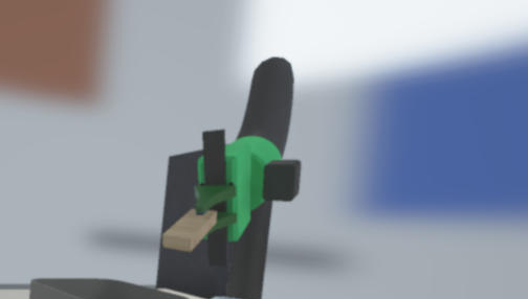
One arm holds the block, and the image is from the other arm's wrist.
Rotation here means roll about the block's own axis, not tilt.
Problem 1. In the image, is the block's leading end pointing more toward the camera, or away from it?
Toward
